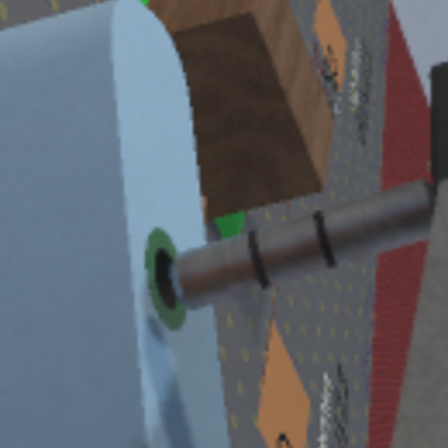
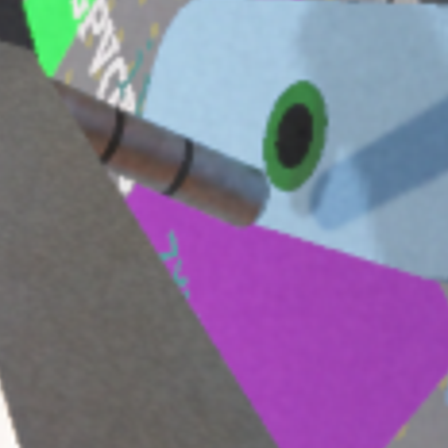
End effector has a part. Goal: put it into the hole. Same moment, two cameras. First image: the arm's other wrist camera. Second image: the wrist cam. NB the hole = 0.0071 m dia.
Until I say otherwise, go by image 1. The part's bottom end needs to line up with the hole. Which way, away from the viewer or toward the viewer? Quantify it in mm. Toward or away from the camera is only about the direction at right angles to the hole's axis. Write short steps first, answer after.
Image 1: tip at (176, 284), hole at (166, 278)
Image 2: tip at (258, 202), hole at (294, 135)
Let g be the gap along the axis, d the offset away from image 1's camera, and s the offset downward in image 1
s ≈ 0.8 mm
In image 1 it looks 1.0 mm out along the axis: 0.93 g + 0.36 d = 1.0
In image 2 it looks 7.4 mm across the axis (down is positive): -0.95 d - 0.3 s = 7.4
Solving: g = 4.2 mm, d = -8.0 mm
Answer: Away, 8.0 mm

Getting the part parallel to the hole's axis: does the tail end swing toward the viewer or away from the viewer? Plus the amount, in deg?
Toward, 10 degrees

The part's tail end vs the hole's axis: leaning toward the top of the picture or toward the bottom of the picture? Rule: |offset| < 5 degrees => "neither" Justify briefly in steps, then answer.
Tip at (176, 284)
20 mm back along its center line: (352, 230)
If it were straight, that would be at (350, 241)
The difference has a component of 10.0 px toward the top of the picture
At about 9.39 px/mm, that's 10.0 / 9.39 = 1.1 mm
Its tail end leans asin(1.1 / 20) = 3° that way, so its tip points toward the bottom of the picture
Answer: neither
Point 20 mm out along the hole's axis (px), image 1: (330, 238)
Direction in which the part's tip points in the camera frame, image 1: [-0.96, 0.28, -0.03]
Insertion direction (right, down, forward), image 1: [-0.95, 0.26, 0.14]
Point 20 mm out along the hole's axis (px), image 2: (119, 87)
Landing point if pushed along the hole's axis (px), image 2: (294, 212)
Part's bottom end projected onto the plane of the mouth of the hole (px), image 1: (141, 292)

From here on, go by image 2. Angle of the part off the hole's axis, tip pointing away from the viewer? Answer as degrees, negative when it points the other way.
-6
